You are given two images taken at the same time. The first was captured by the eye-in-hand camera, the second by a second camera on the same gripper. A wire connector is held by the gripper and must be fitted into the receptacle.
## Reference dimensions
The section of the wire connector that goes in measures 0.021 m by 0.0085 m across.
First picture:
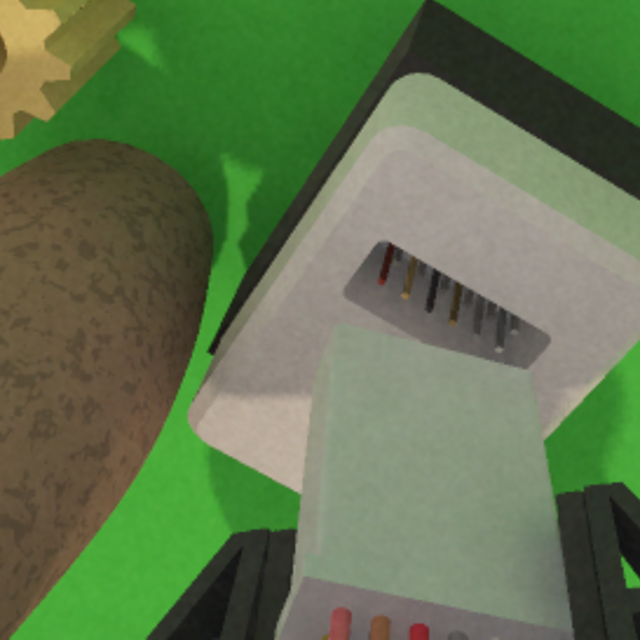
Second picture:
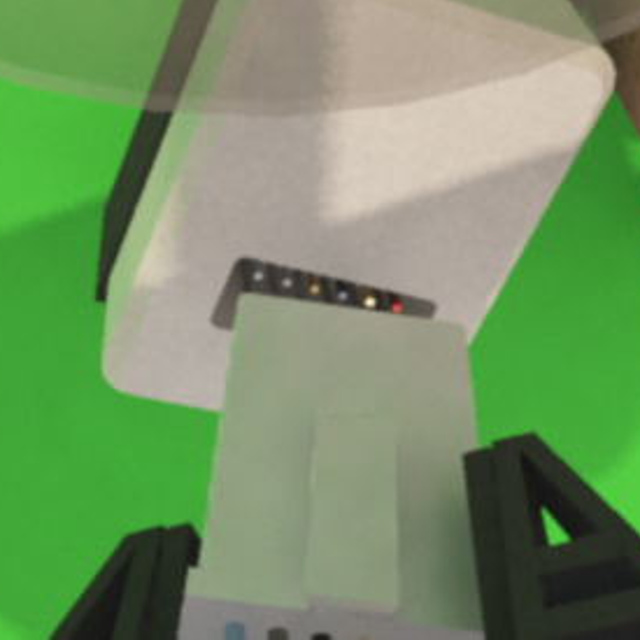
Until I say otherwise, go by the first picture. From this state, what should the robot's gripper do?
Tilt the wire connector's back end 9 degrees left and 2 degrees away from the camera, pivoting on its leading end. Turn it 13 degrees clockwise, as seen from its back end. Move the wire connector 1.3 mm right and 2.7 mm towards the camera. Then slide it straight in.

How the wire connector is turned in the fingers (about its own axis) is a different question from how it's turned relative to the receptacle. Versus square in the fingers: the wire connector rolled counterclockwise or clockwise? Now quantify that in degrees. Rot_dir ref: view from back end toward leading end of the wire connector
clockwise, 29 degrees

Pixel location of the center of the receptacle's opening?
(446,316)

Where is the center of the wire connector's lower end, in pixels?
(422,377)

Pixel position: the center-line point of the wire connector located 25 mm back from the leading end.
(430,593)

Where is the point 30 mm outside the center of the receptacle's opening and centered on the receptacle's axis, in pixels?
(404,556)

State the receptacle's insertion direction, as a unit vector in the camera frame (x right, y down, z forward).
[0.12, -0.43, 0.90]

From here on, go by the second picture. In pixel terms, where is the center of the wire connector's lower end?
(346,339)

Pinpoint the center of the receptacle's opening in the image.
(325,314)

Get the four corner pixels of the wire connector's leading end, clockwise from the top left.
(240,289), (467,322), (447,387), (228,356)

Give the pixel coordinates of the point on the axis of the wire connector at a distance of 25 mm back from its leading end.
(340,593)

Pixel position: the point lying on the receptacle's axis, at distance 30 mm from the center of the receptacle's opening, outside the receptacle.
(371,587)

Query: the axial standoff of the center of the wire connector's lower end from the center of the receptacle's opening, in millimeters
6.7 mm

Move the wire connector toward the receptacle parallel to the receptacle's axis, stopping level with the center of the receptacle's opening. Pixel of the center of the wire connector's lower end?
(337,291)

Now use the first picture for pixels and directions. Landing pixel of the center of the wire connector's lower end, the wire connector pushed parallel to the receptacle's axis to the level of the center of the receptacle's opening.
(431,333)

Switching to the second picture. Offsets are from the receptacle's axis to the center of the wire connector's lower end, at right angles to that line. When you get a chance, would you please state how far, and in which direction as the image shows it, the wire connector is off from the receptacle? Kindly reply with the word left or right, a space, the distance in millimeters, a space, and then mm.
right 1.6 mm

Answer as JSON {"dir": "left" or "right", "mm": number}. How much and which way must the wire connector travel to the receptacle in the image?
{"dir": "left", "mm": 1.6}
